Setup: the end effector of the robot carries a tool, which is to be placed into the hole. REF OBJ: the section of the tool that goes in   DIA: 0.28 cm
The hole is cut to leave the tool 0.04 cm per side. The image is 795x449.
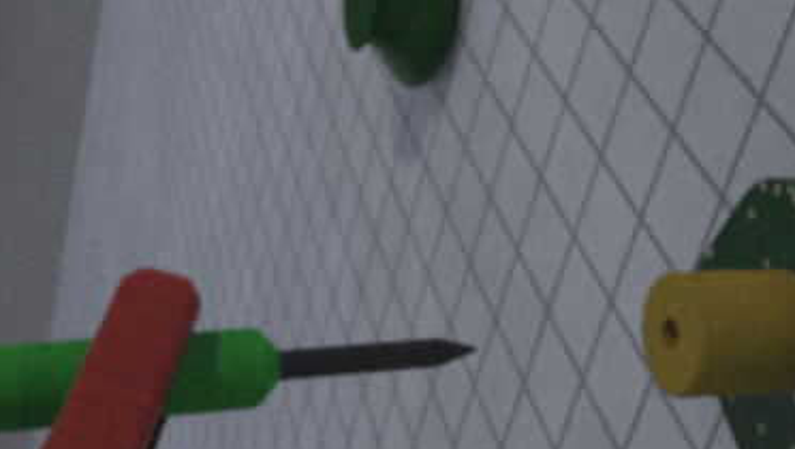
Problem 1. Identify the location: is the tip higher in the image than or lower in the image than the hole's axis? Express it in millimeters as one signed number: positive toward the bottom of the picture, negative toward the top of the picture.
+0.7
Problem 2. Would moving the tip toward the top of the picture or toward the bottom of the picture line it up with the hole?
Up
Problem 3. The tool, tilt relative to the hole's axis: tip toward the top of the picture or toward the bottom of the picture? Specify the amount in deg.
Up, 2 degrees
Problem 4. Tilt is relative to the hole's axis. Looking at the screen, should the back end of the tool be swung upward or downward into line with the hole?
upward
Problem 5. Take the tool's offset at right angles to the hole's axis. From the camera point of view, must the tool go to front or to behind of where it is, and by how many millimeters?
To behind, 2.7 mm
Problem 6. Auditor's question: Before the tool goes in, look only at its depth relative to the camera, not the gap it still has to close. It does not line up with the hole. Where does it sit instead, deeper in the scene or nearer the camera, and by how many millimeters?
Nearer the camera, 2.7 mm
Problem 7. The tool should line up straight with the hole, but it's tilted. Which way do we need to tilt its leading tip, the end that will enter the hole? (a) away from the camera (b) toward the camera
b
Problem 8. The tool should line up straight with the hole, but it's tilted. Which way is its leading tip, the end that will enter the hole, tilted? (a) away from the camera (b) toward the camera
a
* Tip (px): [475, 349]
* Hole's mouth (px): [670, 334]
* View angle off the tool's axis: 66 degrees
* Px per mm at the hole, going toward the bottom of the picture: 9.3
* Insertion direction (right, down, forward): [0.91, 0.09, 0.41]
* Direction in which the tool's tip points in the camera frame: [0.89, 0.06, 0.45]
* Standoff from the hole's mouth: 24.7 mm
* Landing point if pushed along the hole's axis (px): [682, 340]
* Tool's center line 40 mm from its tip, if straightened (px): [65, 367]
